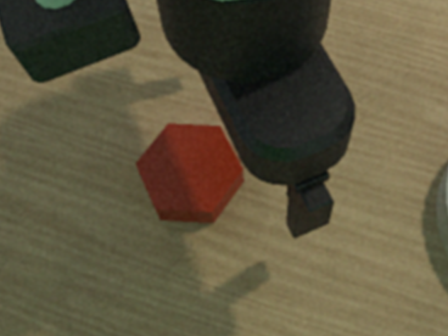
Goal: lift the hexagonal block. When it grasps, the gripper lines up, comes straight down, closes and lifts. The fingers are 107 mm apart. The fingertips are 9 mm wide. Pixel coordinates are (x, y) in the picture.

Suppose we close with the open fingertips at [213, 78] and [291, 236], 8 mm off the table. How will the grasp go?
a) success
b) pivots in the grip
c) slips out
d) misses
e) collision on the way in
d
